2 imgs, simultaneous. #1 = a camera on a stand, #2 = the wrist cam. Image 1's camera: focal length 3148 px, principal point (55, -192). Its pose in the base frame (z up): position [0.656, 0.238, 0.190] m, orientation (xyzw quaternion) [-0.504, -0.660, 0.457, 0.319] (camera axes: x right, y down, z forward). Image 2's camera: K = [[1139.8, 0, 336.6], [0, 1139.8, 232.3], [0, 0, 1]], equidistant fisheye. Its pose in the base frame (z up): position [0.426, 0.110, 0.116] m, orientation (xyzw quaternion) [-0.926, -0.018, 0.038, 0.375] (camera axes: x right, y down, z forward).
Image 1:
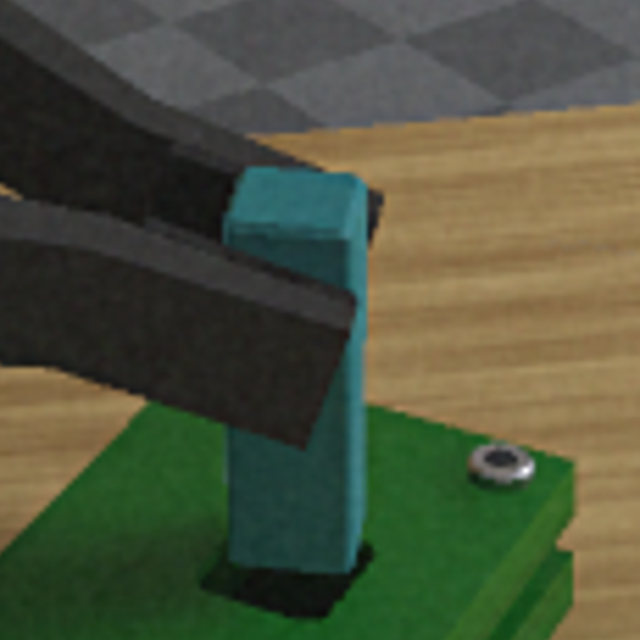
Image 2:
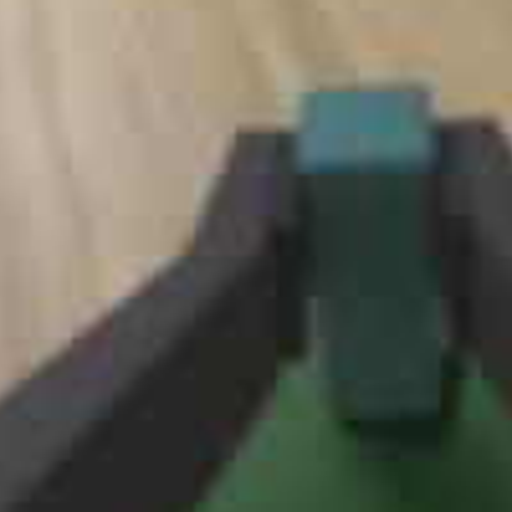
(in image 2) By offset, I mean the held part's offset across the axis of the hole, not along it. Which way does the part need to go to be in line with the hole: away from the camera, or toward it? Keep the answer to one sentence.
It needs to go toward the camera.
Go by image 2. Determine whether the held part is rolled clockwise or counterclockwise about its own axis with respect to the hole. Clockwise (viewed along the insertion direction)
counterclockwise
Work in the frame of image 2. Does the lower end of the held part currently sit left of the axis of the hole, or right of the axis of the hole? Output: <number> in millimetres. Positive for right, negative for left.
-2.2
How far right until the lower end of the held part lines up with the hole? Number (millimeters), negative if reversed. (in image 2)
2.2
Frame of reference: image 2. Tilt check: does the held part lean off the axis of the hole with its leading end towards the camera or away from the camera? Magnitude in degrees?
0°
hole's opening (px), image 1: (285, 565)
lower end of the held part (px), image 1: (297, 538)
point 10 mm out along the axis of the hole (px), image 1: (283, 473)
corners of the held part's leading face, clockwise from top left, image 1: (252, 503), (358, 513), (344, 576), (235, 565)
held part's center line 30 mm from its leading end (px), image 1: (295, 251)
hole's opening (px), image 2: (402, 390)
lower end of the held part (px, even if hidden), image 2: (381, 376)
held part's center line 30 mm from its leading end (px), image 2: (368, 168)
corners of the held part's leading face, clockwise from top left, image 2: (334, 343), (425, 337), (431, 411), (336, 417)
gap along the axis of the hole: 1.5 mm
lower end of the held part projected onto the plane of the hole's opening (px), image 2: (382, 385)
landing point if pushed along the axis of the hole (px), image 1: (297, 552)
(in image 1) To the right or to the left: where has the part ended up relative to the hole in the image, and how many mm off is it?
To the right, 1.2 mm
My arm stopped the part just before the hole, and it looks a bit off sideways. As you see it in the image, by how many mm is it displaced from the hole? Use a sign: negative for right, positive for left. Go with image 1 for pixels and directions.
-1.2 mm
